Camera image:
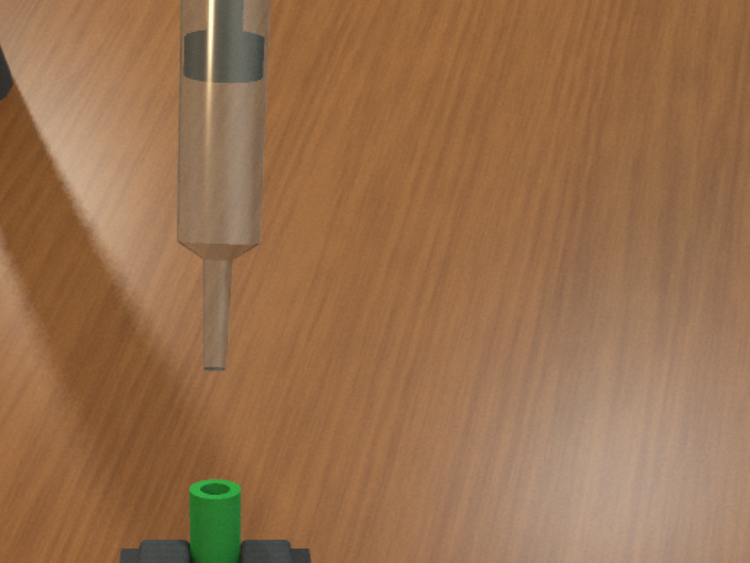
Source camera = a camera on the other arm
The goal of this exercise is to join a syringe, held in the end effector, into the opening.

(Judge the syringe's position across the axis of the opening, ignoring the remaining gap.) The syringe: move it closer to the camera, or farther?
Closer
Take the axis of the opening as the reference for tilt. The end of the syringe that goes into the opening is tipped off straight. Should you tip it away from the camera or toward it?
away
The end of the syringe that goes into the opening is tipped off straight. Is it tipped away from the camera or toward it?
toward
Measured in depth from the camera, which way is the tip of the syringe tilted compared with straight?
Toward the camera
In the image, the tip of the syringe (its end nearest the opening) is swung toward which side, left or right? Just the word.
left
